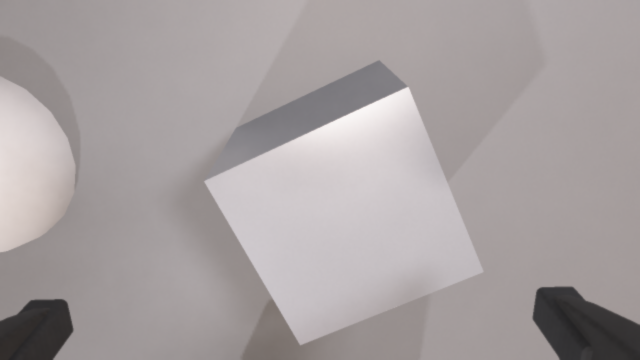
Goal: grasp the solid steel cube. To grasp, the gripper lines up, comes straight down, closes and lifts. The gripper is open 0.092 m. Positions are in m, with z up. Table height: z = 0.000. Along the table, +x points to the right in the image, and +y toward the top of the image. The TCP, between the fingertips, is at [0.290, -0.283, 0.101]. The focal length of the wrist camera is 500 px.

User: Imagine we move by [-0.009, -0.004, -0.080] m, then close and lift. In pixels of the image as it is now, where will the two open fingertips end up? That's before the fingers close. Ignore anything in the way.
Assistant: [152, 189] and [413, 183]

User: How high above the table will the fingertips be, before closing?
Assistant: 0.020 m

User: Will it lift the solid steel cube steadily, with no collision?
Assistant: No.

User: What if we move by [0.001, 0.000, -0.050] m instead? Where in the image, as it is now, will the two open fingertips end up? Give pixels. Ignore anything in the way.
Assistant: [153, 214] and [468, 206]
